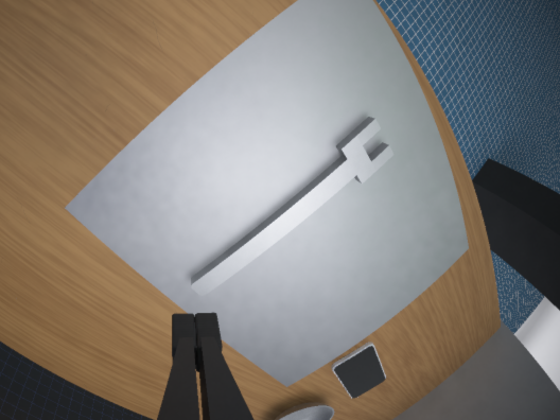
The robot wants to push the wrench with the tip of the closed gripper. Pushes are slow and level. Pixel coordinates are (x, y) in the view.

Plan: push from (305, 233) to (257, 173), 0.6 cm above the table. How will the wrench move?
It slides, and turns clockwise by about 35° (seen from above).

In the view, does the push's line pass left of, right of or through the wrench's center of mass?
Left of it

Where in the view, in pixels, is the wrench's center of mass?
(299, 207)

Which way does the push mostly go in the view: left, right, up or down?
up
